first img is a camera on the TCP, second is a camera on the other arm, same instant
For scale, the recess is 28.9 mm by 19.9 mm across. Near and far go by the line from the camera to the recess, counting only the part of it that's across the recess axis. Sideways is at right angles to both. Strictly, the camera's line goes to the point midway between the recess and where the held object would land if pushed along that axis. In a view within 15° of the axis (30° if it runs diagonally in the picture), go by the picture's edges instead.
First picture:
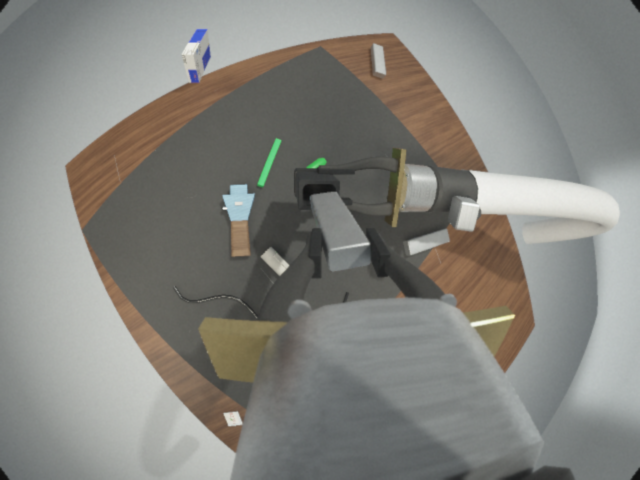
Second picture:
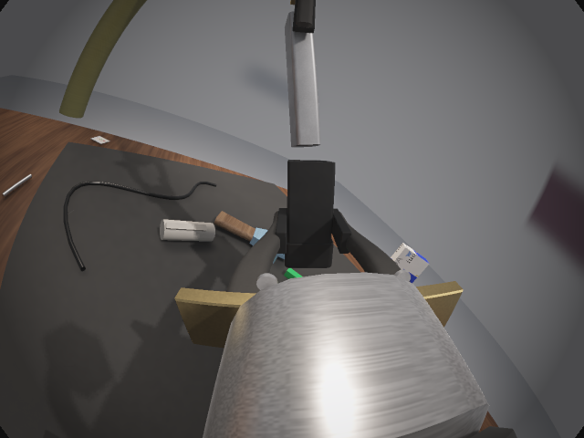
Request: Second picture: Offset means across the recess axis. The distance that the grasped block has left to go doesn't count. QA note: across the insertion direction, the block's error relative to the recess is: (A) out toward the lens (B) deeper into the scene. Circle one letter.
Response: A
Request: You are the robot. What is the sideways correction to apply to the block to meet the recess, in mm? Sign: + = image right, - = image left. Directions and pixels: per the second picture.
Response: +2.7 mm
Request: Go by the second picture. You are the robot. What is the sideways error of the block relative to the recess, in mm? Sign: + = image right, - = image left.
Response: -2.7 mm
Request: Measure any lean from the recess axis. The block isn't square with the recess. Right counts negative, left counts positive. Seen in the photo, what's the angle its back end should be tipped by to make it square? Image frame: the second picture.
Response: -3°
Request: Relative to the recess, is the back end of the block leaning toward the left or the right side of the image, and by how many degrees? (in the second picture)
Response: Toward the left side, 3 degrees
